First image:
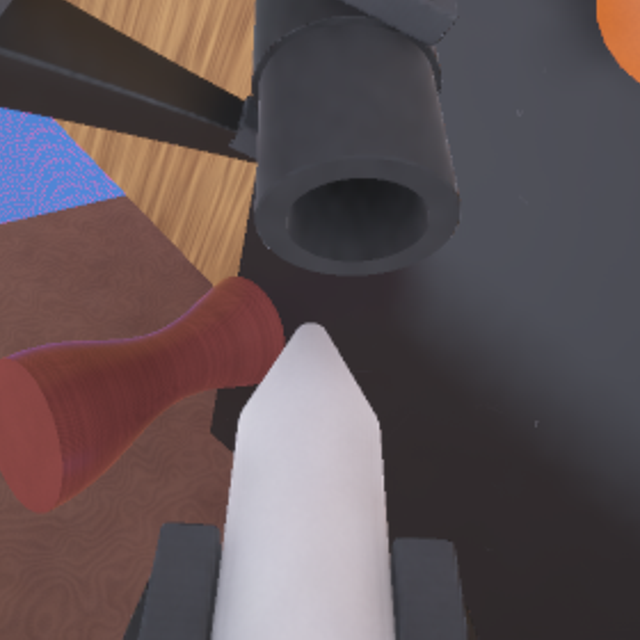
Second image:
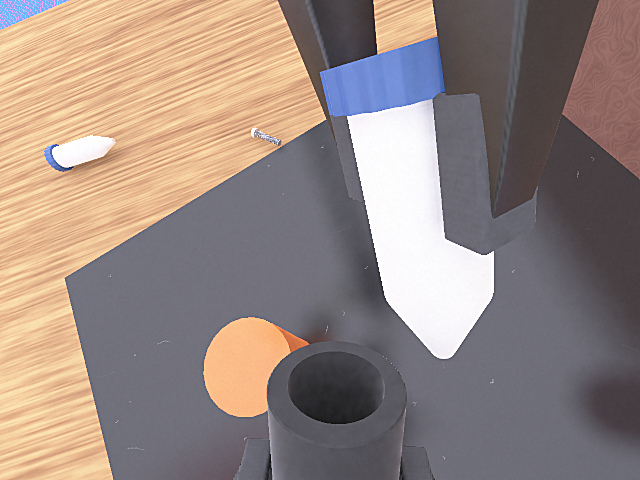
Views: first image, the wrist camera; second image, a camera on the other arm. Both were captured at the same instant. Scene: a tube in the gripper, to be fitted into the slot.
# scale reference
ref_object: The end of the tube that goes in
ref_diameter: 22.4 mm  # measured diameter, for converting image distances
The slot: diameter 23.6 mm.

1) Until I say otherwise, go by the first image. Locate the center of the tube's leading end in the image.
(311,334)
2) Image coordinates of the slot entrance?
(357,222)
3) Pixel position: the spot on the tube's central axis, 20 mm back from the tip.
(308,430)
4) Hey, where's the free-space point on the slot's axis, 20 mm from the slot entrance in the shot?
(367,338)
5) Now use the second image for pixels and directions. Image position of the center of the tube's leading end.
(442,349)
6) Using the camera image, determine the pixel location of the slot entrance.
(336,382)
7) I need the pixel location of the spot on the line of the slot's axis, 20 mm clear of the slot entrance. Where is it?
(336,310)
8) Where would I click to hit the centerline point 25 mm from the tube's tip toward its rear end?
(433,268)
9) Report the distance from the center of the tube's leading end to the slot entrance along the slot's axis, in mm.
6
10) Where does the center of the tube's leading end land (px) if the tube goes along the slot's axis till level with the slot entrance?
(439,370)
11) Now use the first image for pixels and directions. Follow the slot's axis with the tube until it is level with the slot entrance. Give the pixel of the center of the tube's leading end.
(310,302)
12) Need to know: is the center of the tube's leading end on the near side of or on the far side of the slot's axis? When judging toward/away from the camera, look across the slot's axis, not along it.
far side
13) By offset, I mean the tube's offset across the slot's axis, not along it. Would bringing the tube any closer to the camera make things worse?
No
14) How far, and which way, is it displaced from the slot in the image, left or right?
9 mm left
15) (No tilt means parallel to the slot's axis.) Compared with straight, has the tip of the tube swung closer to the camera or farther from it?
farther
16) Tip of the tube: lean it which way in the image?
Left
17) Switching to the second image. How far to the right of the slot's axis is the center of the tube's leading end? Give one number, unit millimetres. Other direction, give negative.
+25
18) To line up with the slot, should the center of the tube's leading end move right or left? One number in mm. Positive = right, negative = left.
-25
